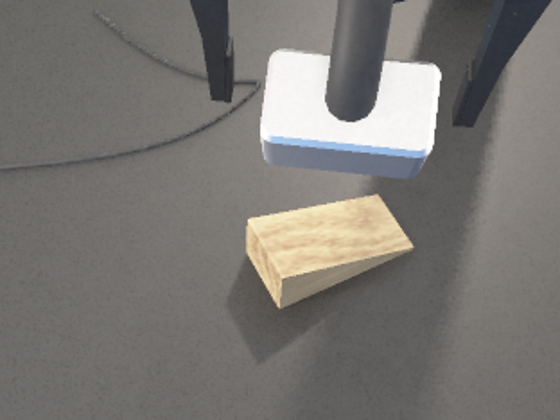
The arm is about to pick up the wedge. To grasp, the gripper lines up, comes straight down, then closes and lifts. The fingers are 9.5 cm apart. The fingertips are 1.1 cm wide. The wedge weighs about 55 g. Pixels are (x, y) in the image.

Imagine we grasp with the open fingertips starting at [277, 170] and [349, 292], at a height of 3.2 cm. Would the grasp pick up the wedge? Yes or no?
No
